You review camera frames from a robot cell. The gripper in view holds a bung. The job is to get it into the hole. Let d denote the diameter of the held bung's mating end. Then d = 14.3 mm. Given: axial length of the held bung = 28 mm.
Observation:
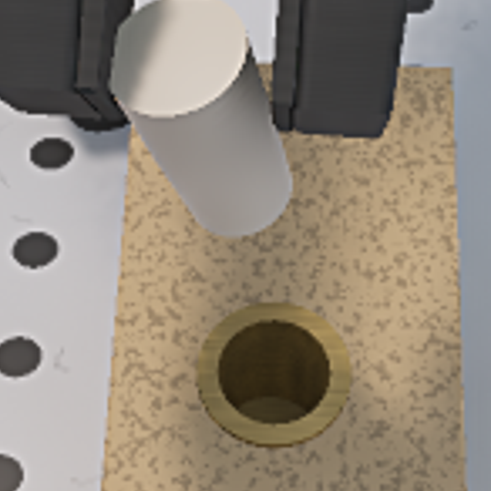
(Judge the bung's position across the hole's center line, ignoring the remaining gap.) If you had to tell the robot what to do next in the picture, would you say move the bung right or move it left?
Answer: I'd say move it right.

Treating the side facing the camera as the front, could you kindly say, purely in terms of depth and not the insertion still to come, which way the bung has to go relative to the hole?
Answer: Toward the front

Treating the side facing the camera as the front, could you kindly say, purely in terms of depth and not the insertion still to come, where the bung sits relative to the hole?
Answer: Behind it

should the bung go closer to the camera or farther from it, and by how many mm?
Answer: closer to the camera, 10.6 mm

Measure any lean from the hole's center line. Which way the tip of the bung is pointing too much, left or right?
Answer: It points too much to the right.
